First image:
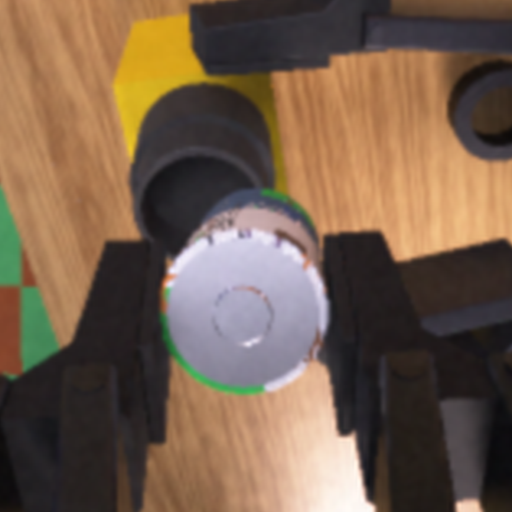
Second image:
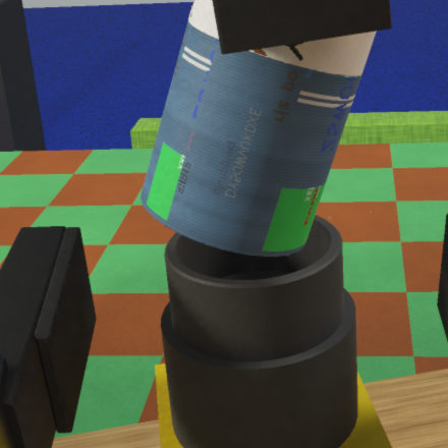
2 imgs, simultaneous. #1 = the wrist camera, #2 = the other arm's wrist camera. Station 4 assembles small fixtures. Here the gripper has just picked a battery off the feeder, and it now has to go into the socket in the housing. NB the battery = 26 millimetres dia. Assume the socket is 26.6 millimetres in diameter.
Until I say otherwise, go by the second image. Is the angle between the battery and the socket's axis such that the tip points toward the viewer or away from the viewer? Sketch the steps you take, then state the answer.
If it were straight, the battery would be seen about 65° from end-on
It's seen about 70° from end-on
Its back end leans 70 - 65 = 5° away from the viewer, so its tip points toward the viewer
Answer: toward
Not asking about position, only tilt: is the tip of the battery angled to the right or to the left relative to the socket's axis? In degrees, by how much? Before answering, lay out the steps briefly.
Tip at (223, 218)
20 mm back along its center line: (261, 95)
If it were straight, that would be at (213, 92)
The difference has a component of 47.9 px to the right
At about 6.91 px/mm, that's 47.9 / 6.91 = 6.9 mm
Its back end leans asin(6.9 / 20) = 20° that way, so its tip points to the left
Answer: 20° left
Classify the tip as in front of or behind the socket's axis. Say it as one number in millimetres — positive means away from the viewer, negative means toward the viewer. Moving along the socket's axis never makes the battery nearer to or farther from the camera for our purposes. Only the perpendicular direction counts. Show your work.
The second image: tip at (223, 218), socket at (253, 241)
The first image: tip at (258, 248), socket at (201, 210)
Let g be the gap along the axis, d the offset away from the second image's camera, and s the offset to the right in the second image
s ≈ -4.5 mm
In the second image it looks 3.8 mm out along the axis: 0.9 g + 0.44 d + 0.01 s = 3.8
In the first image it looks 12.5 mm across the axis (right is positive): -0.99 d - 0.12 s = 12.5
Solving: g = 10.2 mm, d = -12.1 mm
Answer: -12.1
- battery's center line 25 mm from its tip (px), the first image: (251, 275)
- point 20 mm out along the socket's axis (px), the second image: (245, 130)
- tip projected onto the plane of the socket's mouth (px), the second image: (228, 278)
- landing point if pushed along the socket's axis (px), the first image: (256, 224)
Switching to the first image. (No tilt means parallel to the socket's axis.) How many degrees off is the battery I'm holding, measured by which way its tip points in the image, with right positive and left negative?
5°
